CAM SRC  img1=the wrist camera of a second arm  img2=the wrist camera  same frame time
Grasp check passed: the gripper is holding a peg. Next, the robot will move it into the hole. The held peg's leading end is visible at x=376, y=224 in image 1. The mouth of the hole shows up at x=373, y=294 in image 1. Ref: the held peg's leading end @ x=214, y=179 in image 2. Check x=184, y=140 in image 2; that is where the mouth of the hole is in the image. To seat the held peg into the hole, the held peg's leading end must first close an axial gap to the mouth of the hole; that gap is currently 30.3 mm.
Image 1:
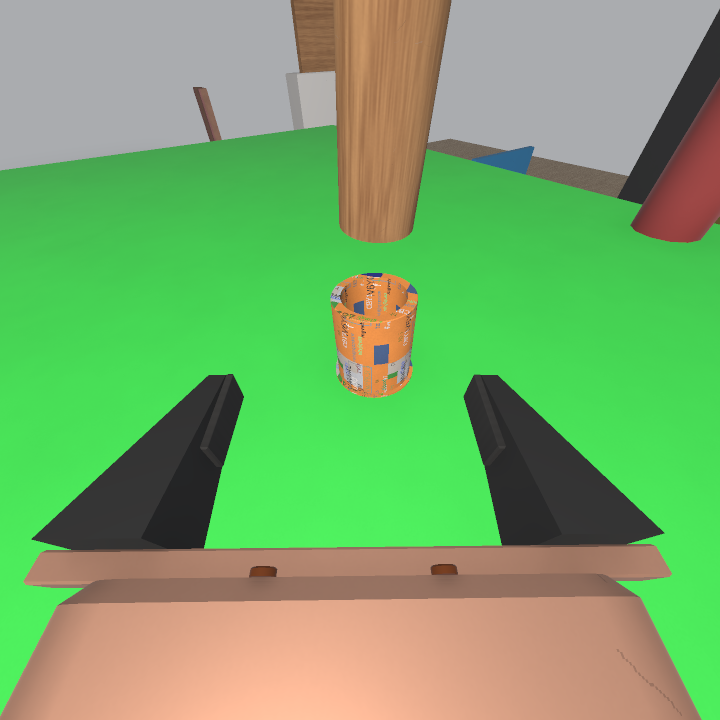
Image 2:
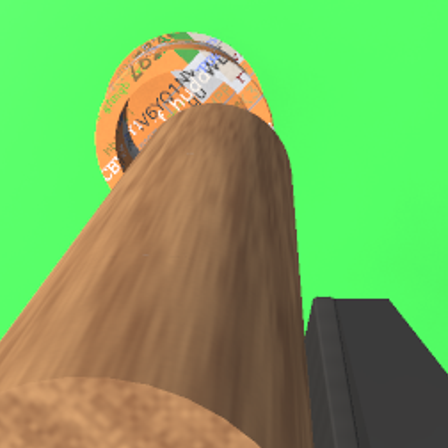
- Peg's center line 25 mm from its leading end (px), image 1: x=381, y=154
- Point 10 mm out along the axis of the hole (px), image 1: x=374, y=276
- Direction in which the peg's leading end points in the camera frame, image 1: [-0.03, 0.64, 0.77]
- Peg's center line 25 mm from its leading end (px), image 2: x=206, y=210
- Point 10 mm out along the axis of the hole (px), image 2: x=184, y=147
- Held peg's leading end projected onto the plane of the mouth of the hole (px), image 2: x=210, y=155
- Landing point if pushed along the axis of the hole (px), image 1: x=375, y=286

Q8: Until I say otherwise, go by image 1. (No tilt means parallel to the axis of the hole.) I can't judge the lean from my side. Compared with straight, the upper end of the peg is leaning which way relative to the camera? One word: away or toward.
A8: toward

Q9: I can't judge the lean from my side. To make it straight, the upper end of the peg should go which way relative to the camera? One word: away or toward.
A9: away

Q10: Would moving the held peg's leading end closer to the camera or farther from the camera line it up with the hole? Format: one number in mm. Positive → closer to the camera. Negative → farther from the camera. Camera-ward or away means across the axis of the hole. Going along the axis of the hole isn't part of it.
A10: 7

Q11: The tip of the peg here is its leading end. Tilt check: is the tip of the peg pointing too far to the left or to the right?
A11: left

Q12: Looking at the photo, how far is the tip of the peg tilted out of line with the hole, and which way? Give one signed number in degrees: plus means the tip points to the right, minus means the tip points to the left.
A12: -3.7°
